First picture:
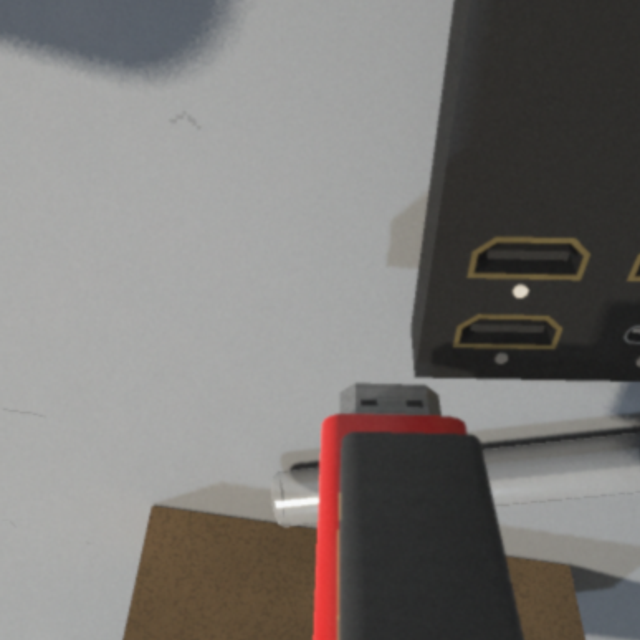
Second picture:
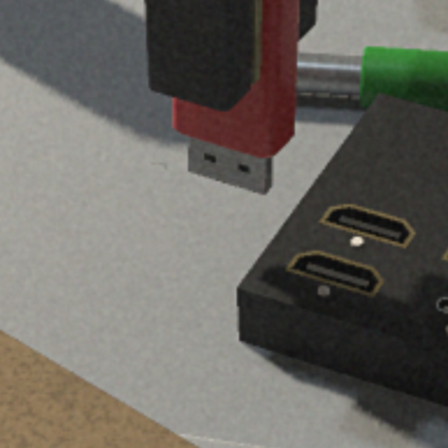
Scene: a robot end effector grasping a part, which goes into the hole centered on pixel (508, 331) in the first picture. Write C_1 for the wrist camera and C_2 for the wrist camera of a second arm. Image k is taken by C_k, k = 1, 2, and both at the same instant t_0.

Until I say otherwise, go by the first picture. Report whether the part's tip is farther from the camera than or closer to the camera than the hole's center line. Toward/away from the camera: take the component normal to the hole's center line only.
Closer
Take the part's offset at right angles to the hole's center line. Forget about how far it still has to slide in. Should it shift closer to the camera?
No
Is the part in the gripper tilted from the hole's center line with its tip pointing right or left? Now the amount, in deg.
Left, 1.5°
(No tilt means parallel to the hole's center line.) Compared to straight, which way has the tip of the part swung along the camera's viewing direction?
Away from the camera
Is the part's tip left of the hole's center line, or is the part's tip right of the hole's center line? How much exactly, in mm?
Left, 18.4 mm
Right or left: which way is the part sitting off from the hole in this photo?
left
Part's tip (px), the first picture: (389, 394)
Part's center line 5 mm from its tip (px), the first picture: (390, 419)
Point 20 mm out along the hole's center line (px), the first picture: (529, 431)
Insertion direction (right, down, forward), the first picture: [0.01, -0.80, 0.59]
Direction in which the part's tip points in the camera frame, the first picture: [0.01, -0.74, 0.67]
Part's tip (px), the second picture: (232, 177)
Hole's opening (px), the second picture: (337, 271)
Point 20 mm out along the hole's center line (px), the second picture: (337, 179)
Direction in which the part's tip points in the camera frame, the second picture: [-0.10, 0.82, 0.56]
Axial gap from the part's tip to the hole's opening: 13.7 mm
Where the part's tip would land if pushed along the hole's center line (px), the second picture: (235, 240)
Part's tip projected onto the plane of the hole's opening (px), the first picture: (386, 329)
